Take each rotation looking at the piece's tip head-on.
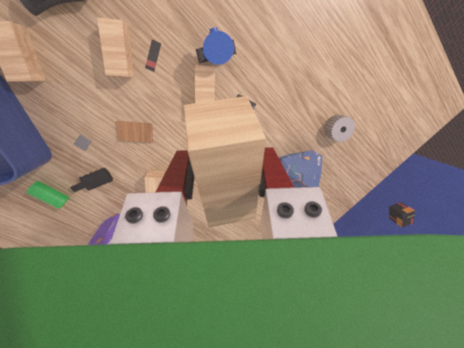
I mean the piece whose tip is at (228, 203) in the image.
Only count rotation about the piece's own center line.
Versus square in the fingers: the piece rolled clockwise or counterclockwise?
clockwise
